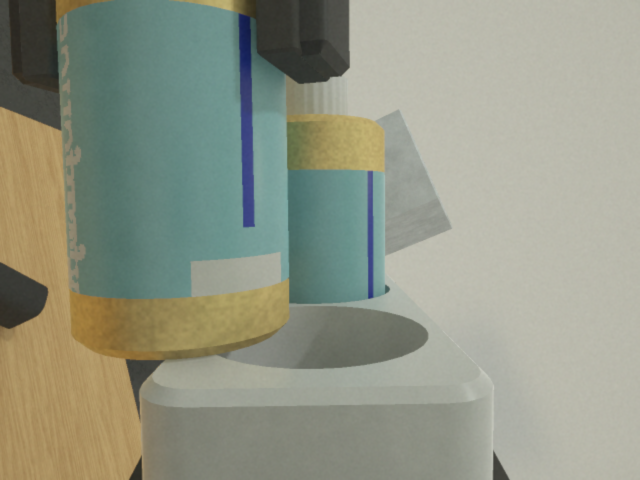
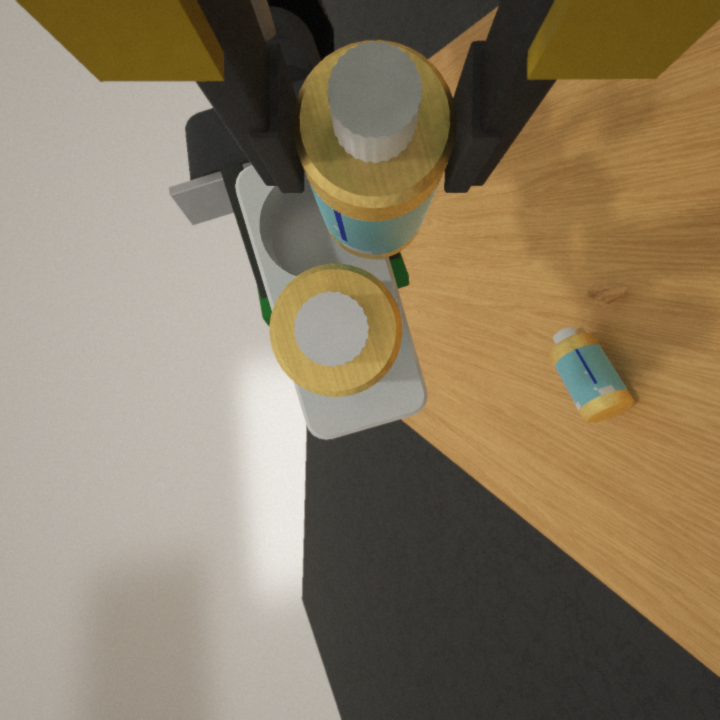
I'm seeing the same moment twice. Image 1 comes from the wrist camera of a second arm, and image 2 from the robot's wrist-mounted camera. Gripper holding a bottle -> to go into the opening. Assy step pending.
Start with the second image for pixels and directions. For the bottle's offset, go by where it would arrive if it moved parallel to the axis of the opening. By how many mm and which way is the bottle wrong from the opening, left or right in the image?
24.3 mm right
